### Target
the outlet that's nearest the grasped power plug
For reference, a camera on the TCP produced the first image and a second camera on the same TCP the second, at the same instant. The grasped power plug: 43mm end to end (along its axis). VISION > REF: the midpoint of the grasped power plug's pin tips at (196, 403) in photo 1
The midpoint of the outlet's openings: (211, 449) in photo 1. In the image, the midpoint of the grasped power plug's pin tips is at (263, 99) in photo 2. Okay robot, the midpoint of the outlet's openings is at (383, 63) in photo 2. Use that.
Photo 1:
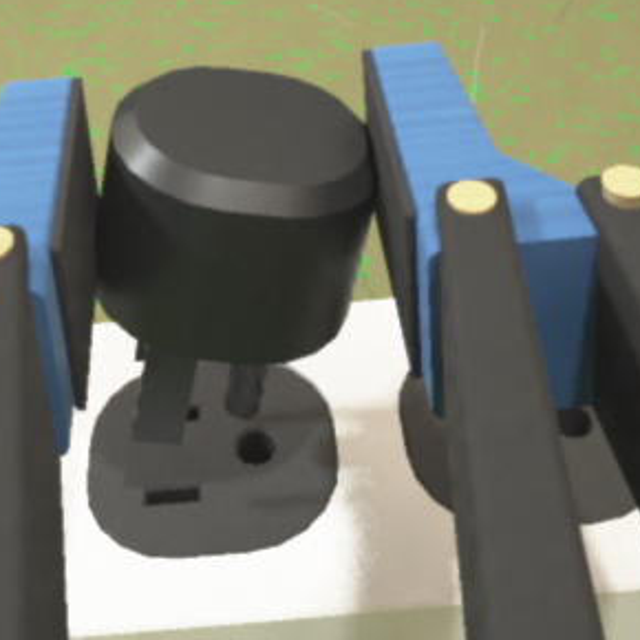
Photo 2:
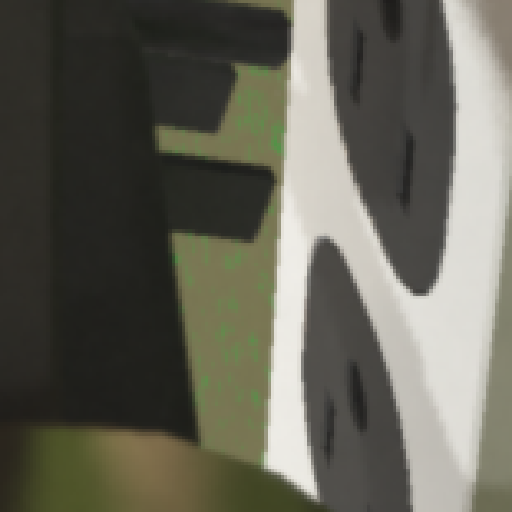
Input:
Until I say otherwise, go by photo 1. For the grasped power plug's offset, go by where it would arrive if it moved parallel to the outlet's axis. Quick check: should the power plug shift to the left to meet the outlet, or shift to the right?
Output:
It should shift to the right.
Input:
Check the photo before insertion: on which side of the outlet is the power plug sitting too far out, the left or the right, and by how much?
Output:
The left, 1.3 mm
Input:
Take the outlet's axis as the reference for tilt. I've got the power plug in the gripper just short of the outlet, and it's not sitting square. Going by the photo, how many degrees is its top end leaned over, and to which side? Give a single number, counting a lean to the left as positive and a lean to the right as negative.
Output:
-14°
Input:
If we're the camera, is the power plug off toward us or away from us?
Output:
toward us
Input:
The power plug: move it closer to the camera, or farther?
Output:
Farther
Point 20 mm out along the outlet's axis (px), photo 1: (198, 332)
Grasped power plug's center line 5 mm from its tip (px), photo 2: (204, 91)
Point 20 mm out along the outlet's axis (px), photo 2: (142, 78)
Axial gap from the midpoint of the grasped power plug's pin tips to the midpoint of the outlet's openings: 10.5 mm
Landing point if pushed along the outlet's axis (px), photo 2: (391, 91)
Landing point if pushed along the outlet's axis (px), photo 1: (203, 463)
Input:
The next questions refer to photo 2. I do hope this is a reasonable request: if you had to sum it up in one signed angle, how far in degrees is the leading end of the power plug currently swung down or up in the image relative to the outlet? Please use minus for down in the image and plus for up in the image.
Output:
-11°
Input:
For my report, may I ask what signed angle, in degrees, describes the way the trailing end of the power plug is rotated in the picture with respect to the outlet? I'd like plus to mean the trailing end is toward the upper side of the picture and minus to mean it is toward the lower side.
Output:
+11°
